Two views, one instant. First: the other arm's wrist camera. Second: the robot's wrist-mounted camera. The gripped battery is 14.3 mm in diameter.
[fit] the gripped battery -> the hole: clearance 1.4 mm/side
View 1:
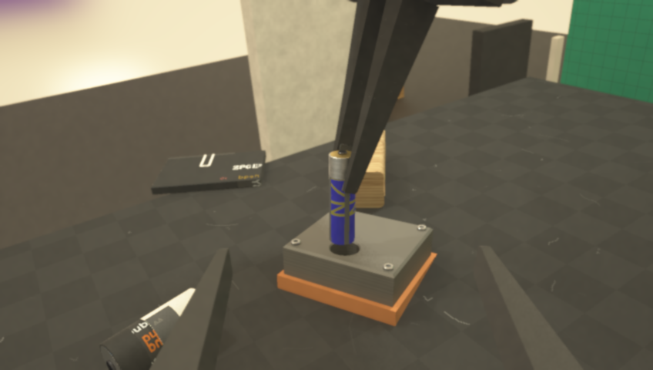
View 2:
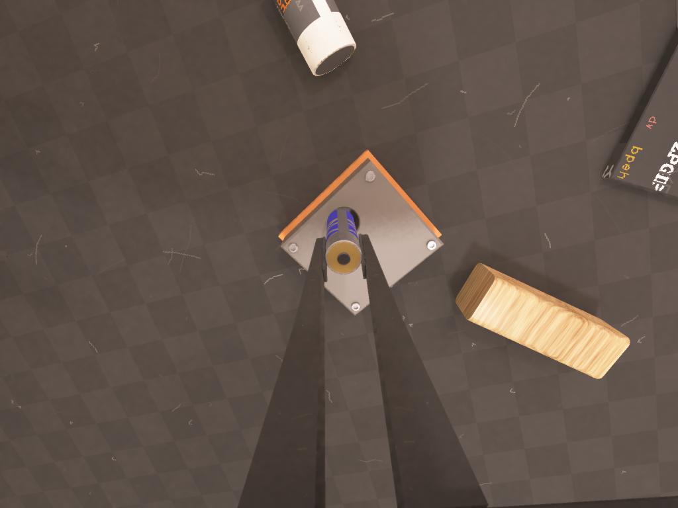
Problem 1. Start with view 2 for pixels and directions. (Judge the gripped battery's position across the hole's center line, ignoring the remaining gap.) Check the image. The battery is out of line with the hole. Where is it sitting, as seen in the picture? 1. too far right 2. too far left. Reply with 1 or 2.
2

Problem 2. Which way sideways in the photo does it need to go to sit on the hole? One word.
right

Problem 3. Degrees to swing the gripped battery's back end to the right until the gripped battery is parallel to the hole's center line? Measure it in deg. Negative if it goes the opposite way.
-1

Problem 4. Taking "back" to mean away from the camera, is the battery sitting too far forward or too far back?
too far forward

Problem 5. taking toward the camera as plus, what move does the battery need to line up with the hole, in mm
-2.5 mm
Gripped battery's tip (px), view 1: (342, 239)
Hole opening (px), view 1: (344, 247)
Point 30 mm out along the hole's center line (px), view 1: (345, 199)
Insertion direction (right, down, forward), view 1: [0.01, 0.93, 0.36]
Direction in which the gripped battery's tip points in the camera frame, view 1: [0.01, 0.94, 0.35]
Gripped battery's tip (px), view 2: (340, 222)
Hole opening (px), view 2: (343, 223)
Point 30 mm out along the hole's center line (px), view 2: (345, 240)
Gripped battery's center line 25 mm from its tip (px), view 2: (341, 237)
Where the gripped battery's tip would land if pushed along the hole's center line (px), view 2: (340, 218)
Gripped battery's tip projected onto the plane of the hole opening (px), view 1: (341, 249)

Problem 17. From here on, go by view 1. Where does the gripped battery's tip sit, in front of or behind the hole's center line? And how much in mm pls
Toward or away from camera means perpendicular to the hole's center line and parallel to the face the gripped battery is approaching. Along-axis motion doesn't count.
In front, 2.7 mm

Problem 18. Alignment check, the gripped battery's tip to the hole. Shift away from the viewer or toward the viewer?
Away
